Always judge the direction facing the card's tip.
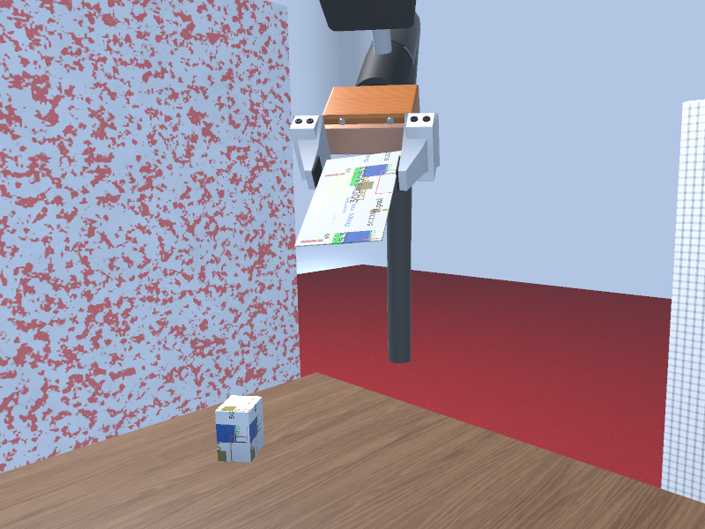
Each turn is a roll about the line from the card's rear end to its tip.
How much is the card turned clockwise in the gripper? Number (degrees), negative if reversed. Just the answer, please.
-8
